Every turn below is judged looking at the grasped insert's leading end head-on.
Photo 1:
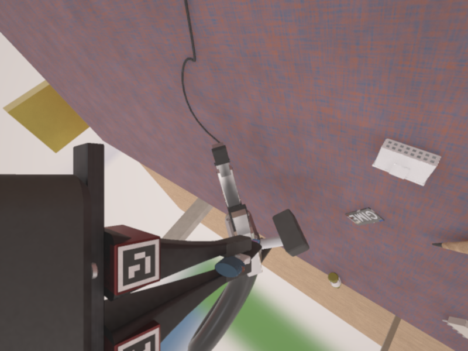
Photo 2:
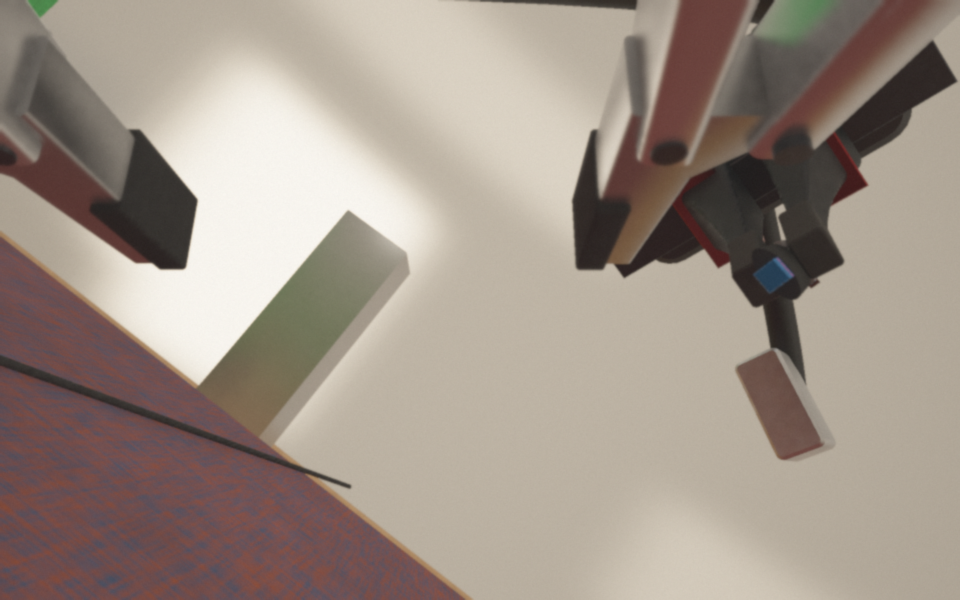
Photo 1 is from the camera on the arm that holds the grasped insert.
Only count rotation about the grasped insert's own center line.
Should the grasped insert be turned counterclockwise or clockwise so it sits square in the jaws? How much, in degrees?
clockwise, 9°
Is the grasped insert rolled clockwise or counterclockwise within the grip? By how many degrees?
counterclockwise, 9°
